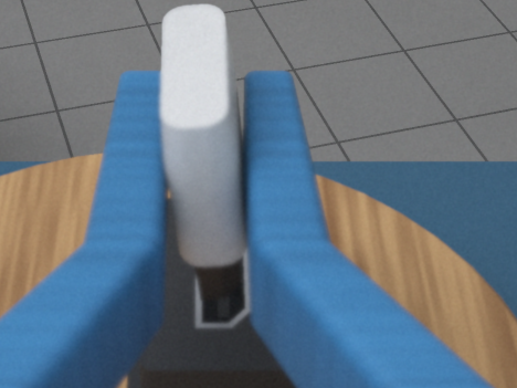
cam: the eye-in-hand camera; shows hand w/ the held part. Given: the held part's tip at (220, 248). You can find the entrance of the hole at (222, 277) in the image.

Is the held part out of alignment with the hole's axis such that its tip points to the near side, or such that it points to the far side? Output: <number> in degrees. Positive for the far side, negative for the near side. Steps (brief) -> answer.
If it were straight, the held part would be seen about 47° from end-on
It's seen about 38° from end-on
Its top leans 47 - 38 = 9° to the near side, so its tip points to the far side
=> 9
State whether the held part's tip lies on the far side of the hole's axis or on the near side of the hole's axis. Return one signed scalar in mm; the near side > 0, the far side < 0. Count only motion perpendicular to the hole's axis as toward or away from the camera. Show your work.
Tip at (220, 248), hole at (222, 277)
Gap along the axis ≈ 7.3 mm
Pushed straight in, it lands at (219, 295)
Its miss has a component of 18.6 px to the near side
Scale that way ≈ 6.21 px/mm
Offset = 18.6 / 6.21 = 3.0 mm
=> 3.0
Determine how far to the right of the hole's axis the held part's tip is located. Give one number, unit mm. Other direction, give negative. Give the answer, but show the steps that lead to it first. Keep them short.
Tip at (220, 248), hole at (222, 277)
Gap along the axis ≈ 7.3 mm
Pushed straight in, it lands at (219, 295)
Its miss has a component of 3.0 px left
Scale that way ≈ 8.53 px/mm
Offset = 3.0 / 8.53 = 0.4 mm
=> -0.4
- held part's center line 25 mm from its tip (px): (198, 93)
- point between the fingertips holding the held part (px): (206, 115)
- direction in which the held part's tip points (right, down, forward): [0.10, 0.76, 0.64]
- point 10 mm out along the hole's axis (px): (223, 213)
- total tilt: 10°
